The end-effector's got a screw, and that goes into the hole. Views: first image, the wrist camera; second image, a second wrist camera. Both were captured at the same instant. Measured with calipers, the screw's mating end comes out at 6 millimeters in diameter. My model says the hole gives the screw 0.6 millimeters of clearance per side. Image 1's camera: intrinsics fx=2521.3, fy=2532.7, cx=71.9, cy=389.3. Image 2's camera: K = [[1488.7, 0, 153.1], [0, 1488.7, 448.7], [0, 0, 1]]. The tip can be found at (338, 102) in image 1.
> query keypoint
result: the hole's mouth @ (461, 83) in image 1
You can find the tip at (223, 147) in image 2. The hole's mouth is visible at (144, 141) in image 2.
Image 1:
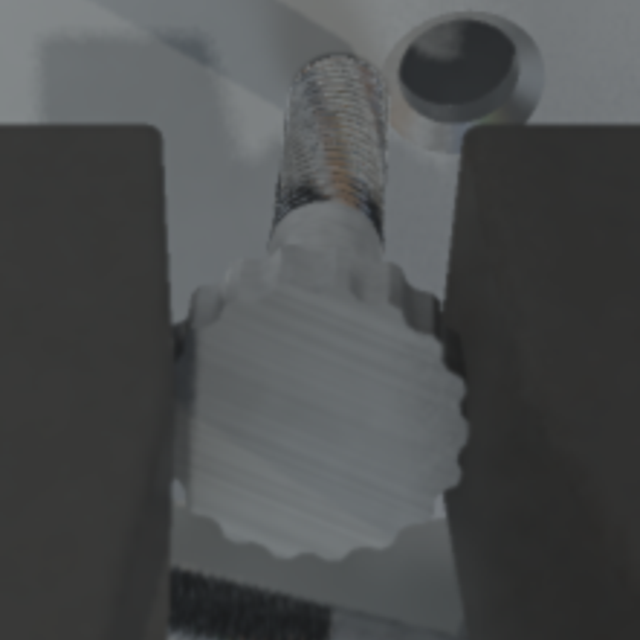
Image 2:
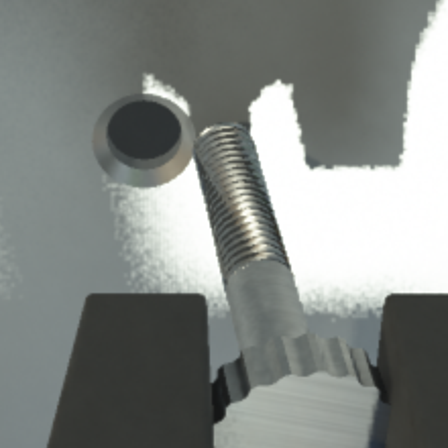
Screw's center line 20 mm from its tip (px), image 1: (325, 256)
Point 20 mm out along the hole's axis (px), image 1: (507, 287)
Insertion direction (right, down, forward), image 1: [0.00, -0.62, 0.78]
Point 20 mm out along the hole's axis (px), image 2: (142, 253)
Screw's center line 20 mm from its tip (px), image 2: (260, 290)
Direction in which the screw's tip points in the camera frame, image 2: [-0.13, -0.73, 0.67]
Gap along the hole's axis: 1.6 mm
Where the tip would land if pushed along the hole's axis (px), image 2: (222, 139)
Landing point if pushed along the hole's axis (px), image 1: (336, 87)
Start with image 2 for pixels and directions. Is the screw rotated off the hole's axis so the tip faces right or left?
Left
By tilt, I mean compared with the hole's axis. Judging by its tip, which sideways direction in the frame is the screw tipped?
Left
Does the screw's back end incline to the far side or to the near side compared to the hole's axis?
Far side
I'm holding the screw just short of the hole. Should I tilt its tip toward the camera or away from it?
Away from the camera.
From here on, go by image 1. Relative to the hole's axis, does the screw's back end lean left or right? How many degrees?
5 degrees left
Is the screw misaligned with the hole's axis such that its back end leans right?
No
